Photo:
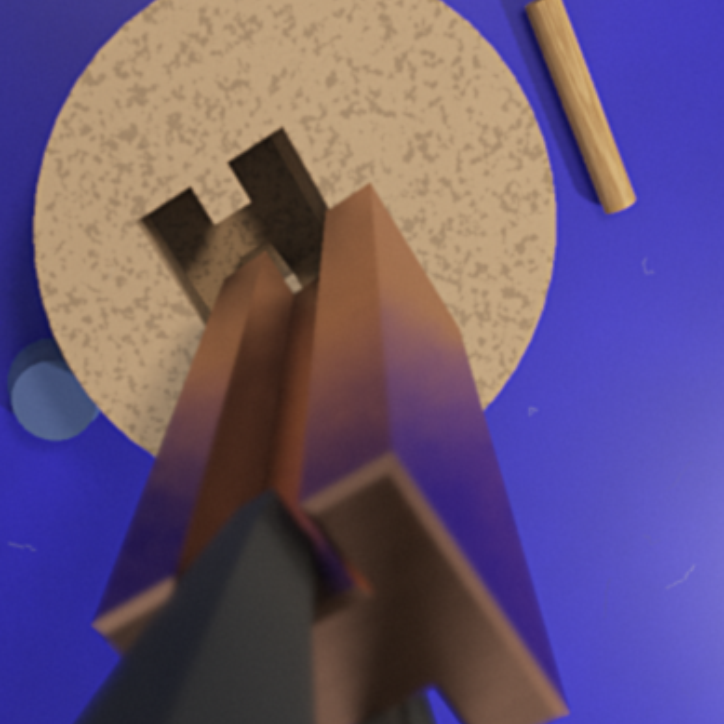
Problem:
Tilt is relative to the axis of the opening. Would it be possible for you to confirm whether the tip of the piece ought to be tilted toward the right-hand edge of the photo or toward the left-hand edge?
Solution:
It ought to be tilted toward the left-hand edge.

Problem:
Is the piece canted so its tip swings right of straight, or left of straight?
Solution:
Right

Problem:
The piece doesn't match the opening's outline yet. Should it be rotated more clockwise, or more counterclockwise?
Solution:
It should be rotated more clockwise.

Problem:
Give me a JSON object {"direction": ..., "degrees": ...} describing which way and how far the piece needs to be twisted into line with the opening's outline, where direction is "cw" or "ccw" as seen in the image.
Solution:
{"direction": "cw", "degrees": 3}

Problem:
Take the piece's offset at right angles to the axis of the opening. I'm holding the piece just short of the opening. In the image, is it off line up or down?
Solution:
down

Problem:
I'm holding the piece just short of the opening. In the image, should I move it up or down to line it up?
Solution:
up

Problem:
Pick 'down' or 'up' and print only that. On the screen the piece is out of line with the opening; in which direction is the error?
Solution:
down

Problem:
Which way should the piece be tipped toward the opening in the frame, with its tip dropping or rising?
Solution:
dropping

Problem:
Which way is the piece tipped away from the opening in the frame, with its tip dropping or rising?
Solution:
rising

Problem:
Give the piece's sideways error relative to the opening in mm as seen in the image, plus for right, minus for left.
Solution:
+13 mm

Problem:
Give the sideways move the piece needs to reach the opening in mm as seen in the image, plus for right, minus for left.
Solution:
-13 mm
